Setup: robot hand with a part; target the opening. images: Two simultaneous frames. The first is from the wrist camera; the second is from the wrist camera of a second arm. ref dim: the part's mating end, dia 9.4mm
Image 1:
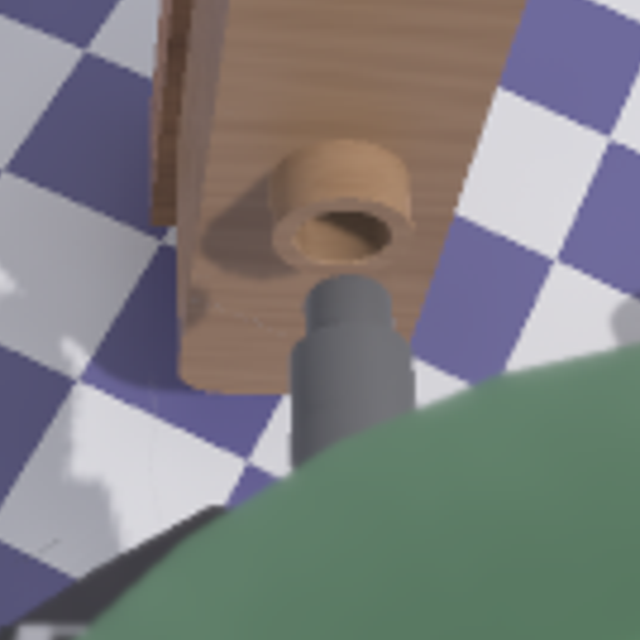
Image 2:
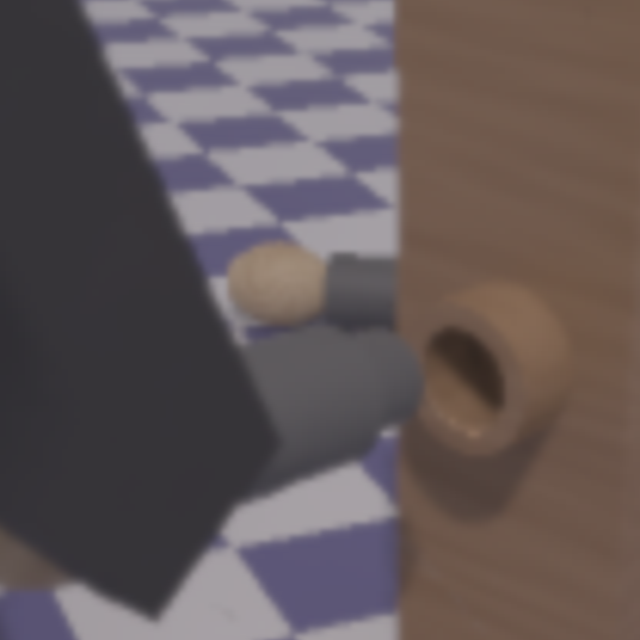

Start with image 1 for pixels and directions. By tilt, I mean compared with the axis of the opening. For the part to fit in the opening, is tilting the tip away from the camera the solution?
No
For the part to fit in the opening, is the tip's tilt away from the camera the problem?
Yes
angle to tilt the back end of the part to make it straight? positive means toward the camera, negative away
-5°
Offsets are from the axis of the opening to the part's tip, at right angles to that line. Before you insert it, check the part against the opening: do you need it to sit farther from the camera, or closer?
Farther
